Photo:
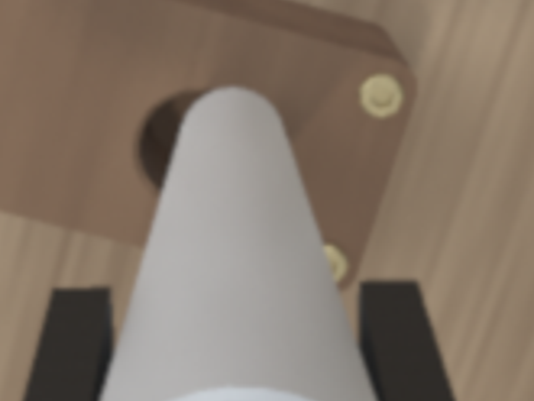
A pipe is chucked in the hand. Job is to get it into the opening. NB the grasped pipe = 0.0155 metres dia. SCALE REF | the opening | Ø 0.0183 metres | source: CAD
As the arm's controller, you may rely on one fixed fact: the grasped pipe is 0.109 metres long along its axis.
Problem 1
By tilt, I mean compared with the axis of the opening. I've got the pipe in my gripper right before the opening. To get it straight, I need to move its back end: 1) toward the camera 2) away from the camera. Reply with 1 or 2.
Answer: 2
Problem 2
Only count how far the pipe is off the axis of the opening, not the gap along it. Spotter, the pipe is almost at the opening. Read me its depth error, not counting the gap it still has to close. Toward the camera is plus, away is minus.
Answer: +2.6 mm
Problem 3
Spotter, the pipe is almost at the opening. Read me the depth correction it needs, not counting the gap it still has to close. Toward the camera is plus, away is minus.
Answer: -2.6 mm
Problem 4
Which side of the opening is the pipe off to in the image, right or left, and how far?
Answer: Right, 5.0 mm
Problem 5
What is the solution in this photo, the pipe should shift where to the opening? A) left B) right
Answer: A
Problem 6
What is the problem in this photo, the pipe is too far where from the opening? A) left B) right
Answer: B
